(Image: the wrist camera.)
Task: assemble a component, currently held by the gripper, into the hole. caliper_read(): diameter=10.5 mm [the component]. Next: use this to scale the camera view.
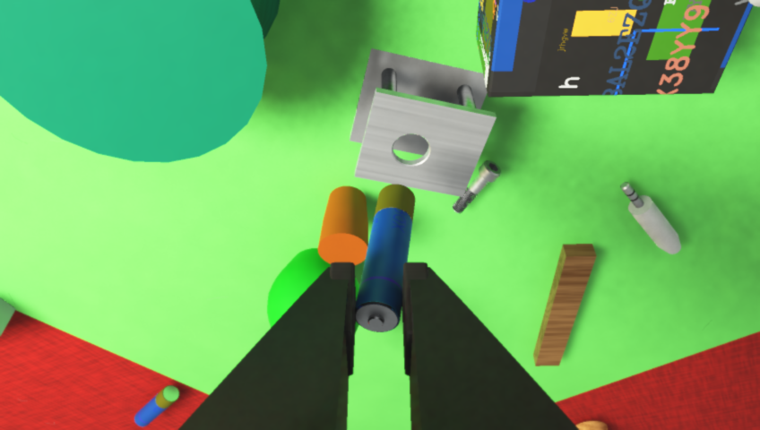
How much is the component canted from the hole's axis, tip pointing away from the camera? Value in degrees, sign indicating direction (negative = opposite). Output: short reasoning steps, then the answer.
If it were straight, the component would be seen about 39° from end-on
It's seen about 39° from end-on
Its back end leans 39 - 39 = 0°
=> 0
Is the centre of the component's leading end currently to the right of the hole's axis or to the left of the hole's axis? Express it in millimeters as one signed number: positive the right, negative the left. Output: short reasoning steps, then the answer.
Tip at [397, 198], hole at [411, 150]
Gap along the axis ≈ 23.6 mm
Pushed straight in, it lands at [395, 151]
Its miss has a component of 15.8 px to the left
Scale that way ≈ 3.18 px/mm
Offset = 15.8 / 3.18 = 5.0 mm
=> -5.0
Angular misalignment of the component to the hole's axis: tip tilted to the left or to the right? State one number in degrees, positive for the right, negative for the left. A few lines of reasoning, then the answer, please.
Tip at [397, 198]
30 mm back along its center line: [384, 273]
If it were straight, that would be at [399, 275]
The difference has a component of 15.6 px to the left
At about 4.11 px/mm, that's 15.6 / 4.11 = 3.8 mm
Its back end leans asin(3.8 / 30) = 7° that way, so its tip points to the right
=> +7
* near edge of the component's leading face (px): [396, 183]
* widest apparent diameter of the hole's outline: 37 px
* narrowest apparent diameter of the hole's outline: 30 px
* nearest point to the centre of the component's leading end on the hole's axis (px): [414, 197]
